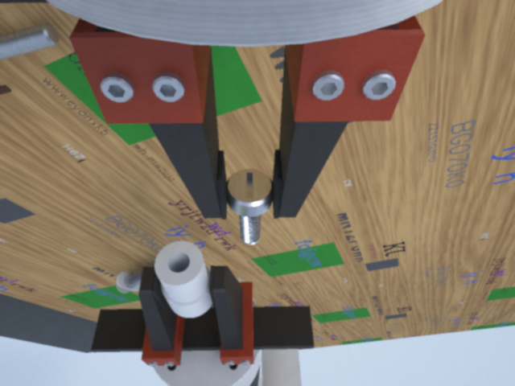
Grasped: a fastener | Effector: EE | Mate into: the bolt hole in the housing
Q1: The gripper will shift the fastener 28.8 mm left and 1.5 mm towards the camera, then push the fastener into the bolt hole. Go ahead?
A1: Yes. It's already straight, so go ahead.

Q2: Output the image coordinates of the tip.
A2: (250, 236)

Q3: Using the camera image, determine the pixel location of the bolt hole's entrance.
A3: (178, 262)

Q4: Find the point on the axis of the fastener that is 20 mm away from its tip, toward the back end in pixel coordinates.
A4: (249, 206)

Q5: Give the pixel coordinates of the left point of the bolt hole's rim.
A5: (167, 264)

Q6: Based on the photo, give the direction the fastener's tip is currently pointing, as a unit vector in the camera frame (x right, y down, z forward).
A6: [0.00, 0.59, 0.81]

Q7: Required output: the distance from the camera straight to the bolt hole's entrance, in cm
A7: 14.4 cm

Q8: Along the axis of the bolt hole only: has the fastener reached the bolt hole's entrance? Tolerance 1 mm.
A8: no

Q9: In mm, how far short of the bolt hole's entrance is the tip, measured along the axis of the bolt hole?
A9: 5.7 mm

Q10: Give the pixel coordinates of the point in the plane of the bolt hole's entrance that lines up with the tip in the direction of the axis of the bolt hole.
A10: (250, 243)
